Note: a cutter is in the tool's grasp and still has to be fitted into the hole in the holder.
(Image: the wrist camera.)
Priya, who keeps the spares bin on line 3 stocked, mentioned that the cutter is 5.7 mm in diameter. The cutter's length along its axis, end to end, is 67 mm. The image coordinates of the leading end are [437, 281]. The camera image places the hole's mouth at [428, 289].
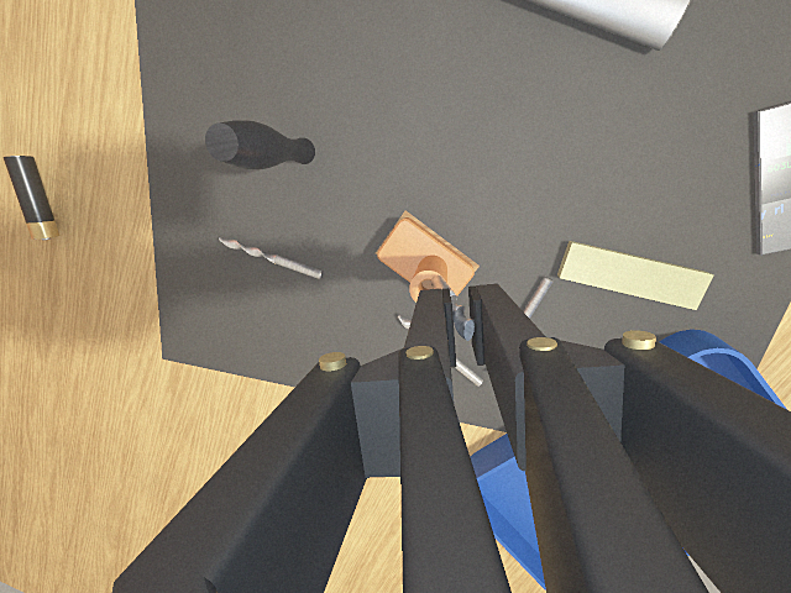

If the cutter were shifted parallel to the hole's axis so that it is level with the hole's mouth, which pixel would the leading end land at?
[437, 280]

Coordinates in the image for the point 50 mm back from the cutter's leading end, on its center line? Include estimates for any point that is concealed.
[457, 313]

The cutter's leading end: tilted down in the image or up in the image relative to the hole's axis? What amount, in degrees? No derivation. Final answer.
down, 1°

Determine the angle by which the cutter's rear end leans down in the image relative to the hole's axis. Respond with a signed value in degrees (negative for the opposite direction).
-1

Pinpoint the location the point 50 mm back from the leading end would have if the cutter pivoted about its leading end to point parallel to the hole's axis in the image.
[433, 315]

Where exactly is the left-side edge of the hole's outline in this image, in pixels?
[419, 288]

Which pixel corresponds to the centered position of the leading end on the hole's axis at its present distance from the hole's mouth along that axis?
[428, 290]

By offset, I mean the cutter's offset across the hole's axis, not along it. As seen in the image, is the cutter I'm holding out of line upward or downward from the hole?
upward

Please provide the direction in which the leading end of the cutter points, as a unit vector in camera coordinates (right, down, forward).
[-0.03, -0.25, 0.97]

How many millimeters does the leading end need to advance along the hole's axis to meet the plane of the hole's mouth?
Unclear from nearly end-on: about 0 to 6 mm. A look from the side would help.

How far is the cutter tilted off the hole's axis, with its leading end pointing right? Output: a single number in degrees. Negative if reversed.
-9

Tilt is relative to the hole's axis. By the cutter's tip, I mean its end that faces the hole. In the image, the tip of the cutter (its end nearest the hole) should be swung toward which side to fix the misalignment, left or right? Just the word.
right

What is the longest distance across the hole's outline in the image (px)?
18 px

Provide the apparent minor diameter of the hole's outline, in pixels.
18 px

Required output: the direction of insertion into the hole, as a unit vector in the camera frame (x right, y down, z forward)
[0.11, -0.26, 0.96]

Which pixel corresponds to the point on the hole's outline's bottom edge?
[428, 297]

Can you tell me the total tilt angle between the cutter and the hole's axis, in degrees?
9°
